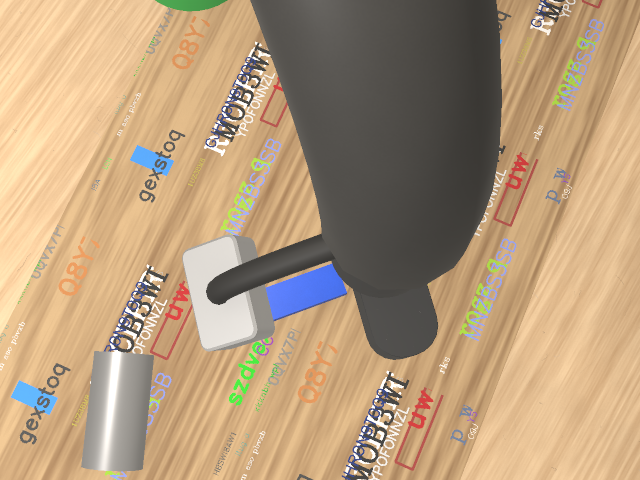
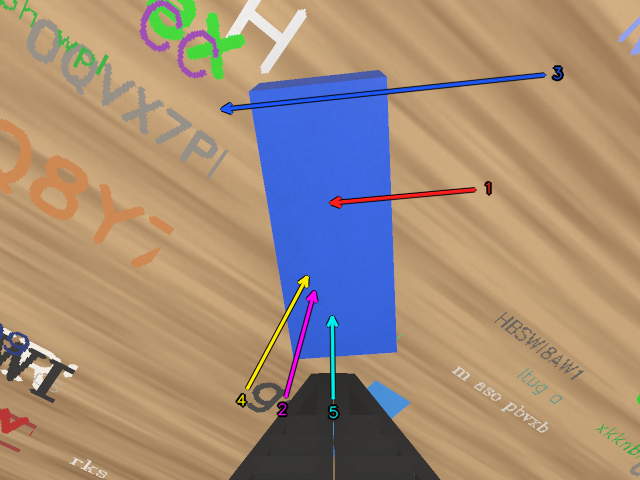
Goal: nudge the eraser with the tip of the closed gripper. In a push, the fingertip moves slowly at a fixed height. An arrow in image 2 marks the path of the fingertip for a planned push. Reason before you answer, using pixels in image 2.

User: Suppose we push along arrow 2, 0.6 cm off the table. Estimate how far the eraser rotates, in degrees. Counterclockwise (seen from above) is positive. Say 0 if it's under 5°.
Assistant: Center of mass: (332, 226)
Path: (285, 396) to (314, 292)
The line of the push goes through the center of mass.
That leaves almost no lever to turn it.
Answer: 0
